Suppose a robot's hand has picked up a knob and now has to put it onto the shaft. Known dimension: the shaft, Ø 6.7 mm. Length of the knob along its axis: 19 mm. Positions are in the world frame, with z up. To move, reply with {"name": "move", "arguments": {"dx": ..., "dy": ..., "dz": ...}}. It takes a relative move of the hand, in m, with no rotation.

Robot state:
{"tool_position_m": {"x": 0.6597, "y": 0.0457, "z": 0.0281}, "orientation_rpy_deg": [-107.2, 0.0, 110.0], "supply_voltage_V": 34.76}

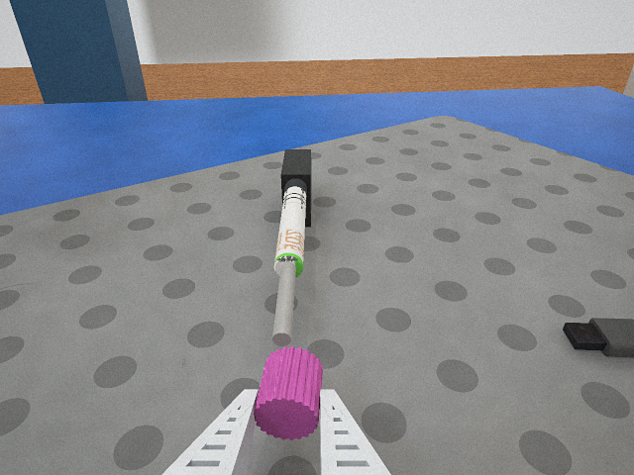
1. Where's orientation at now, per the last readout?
[-107.2, 0.0, 110.0]
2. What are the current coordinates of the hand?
{"x": 0.6597, "y": 0.0457, "z": 0.0281}
